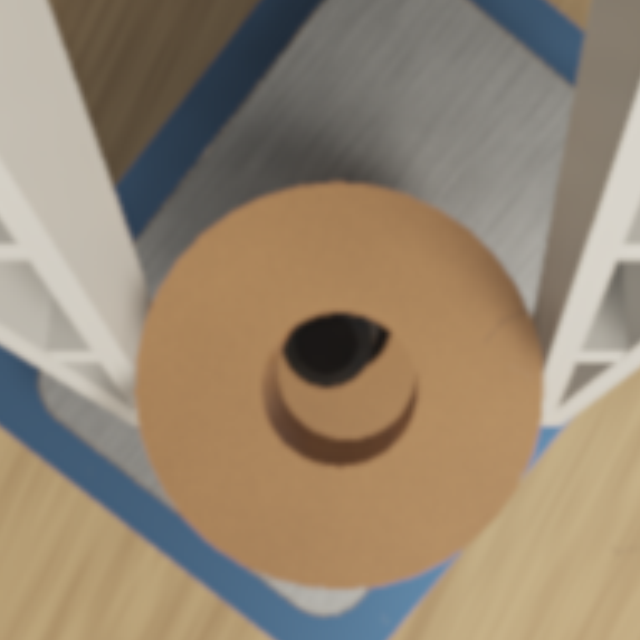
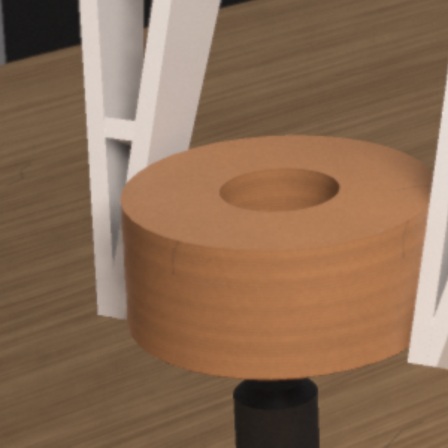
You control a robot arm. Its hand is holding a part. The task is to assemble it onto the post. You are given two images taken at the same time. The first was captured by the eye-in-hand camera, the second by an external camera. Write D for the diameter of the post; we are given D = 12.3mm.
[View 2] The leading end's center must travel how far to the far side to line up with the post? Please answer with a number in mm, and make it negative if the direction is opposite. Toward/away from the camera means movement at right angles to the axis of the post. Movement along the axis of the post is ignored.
3.5
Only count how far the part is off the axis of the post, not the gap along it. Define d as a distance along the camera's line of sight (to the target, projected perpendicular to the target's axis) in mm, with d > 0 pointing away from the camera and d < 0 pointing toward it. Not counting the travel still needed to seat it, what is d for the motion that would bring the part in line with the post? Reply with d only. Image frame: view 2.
3.5
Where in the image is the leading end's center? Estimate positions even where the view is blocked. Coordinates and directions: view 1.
(346, 370)
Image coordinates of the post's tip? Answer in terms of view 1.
(326, 343)
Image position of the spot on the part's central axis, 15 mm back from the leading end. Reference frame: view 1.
(341, 385)
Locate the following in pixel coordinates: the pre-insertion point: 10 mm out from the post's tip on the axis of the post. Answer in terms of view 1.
(321, 350)
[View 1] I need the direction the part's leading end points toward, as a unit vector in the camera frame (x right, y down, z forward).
[0.00, -0.10, 0.99]
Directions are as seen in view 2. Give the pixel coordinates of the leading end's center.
(284, 314)
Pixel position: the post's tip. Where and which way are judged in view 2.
(275, 378)
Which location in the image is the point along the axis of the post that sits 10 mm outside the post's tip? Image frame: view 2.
(272, 315)
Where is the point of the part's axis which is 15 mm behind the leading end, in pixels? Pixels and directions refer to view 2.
(280, 217)
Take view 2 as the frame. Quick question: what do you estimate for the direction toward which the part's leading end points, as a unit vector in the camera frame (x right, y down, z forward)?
[0.00, 0.95, 0.31]
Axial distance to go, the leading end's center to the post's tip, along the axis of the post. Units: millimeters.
11.7 mm
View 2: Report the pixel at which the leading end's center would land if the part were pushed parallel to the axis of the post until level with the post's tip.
(287, 388)
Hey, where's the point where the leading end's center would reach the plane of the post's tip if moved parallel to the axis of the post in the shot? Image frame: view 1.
(350, 361)
